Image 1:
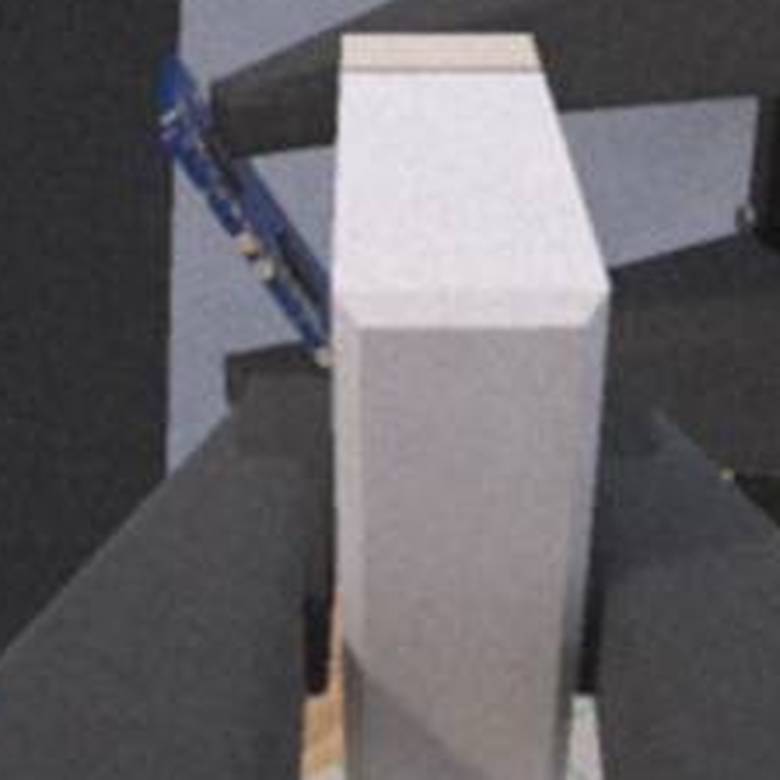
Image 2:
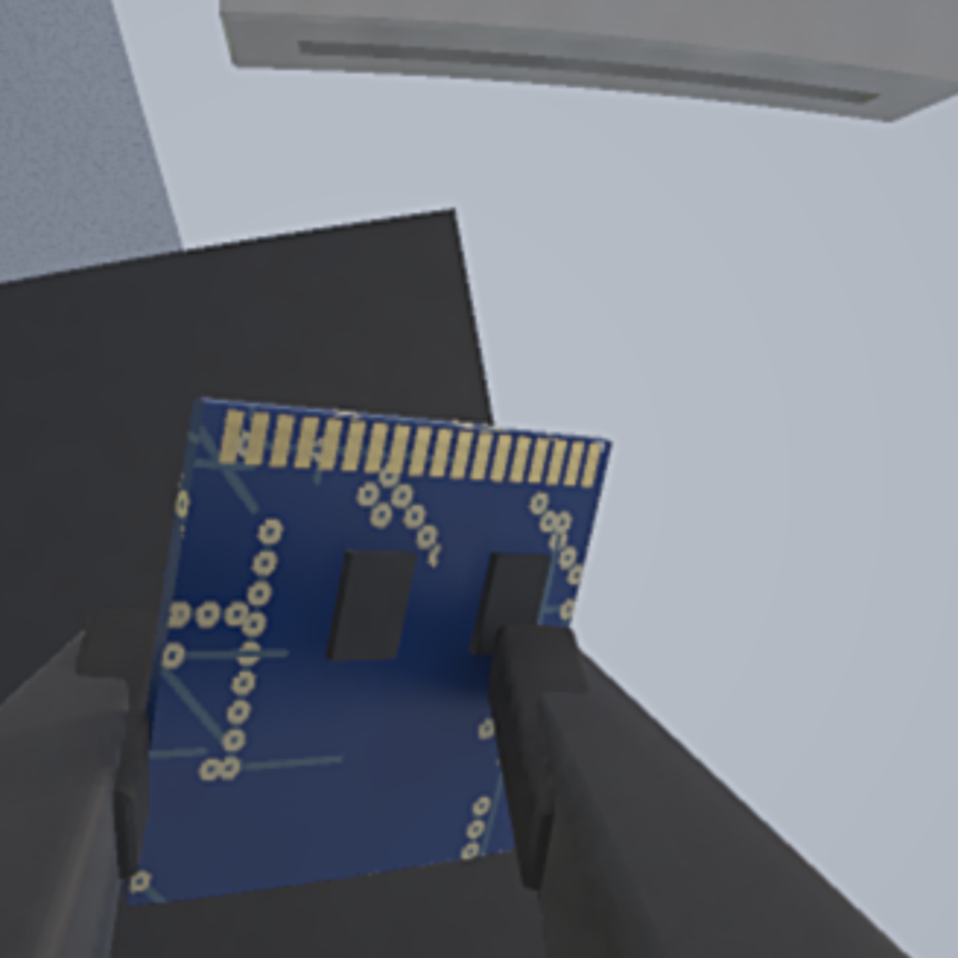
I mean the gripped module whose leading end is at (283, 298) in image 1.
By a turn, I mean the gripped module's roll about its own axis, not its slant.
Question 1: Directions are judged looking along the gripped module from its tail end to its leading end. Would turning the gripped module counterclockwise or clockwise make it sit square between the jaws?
counterclockwise
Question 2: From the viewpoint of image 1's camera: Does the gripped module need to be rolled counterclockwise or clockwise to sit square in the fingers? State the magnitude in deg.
clockwise, 31°
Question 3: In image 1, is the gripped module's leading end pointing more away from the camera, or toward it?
toward
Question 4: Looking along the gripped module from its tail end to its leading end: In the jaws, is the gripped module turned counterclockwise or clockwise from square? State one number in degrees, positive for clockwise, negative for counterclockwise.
31
